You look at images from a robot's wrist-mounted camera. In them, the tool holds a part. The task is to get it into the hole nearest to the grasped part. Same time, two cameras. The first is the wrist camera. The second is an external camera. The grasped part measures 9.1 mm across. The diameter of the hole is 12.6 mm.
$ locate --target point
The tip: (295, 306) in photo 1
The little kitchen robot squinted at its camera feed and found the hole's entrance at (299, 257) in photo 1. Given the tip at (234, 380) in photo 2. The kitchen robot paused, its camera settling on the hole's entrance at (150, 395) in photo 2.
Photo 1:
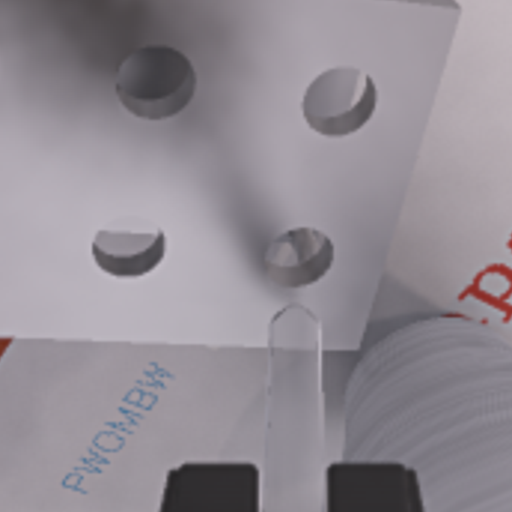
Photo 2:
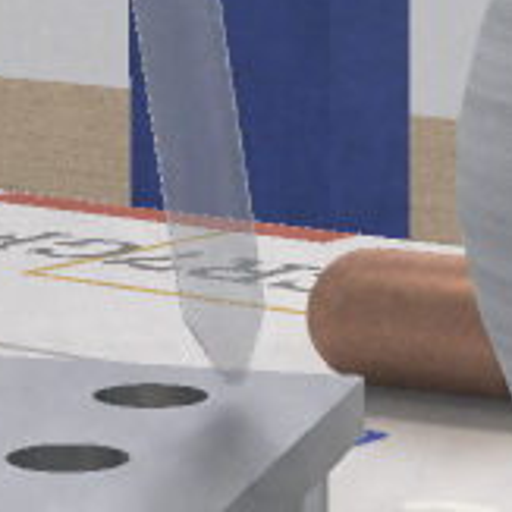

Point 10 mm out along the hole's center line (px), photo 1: (312, 290)
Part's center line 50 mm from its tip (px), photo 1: (293, 473)
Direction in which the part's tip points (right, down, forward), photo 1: [0.00, -0.53, 0.85]
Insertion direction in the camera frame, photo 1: [-0.22, -0.62, 0.75]
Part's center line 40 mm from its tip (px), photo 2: (181, 32)
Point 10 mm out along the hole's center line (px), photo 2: (150, 304)
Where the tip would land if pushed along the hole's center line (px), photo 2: (234, 399)
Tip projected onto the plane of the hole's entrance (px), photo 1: (292, 300)
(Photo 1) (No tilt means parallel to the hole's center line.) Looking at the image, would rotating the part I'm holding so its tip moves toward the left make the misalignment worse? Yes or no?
No
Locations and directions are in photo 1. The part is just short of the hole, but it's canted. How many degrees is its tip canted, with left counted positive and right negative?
-10°
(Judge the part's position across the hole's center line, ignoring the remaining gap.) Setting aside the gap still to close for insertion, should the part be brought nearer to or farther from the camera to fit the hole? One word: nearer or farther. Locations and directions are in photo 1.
nearer
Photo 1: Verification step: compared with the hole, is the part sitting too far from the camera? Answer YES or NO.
YES
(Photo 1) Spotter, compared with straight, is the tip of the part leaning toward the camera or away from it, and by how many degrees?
Away from the camera, 11°
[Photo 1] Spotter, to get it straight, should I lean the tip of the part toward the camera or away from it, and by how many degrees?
Toward the camera, 11°
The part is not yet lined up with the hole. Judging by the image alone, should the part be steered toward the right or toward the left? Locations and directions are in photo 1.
Toward the right
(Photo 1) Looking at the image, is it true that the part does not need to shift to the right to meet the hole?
No
